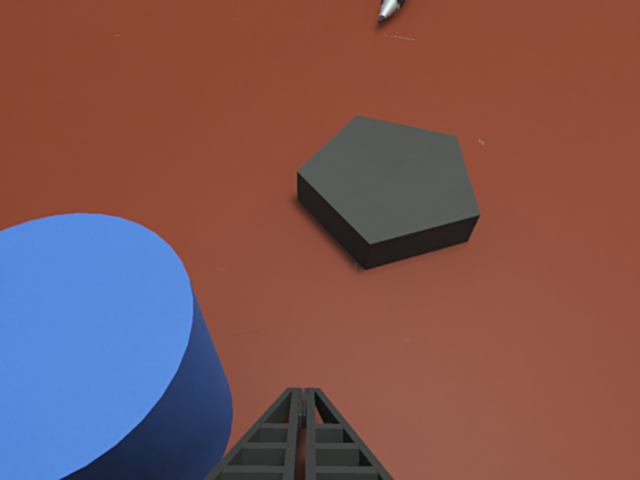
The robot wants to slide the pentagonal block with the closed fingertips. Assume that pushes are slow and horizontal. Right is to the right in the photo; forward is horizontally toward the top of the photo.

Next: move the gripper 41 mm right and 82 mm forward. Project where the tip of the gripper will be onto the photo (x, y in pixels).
(407, 196)

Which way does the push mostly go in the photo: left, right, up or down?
up

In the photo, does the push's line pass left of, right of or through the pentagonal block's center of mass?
Right of it

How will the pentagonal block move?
It slides, and turns counterclockwise by about 10° (seen from above).
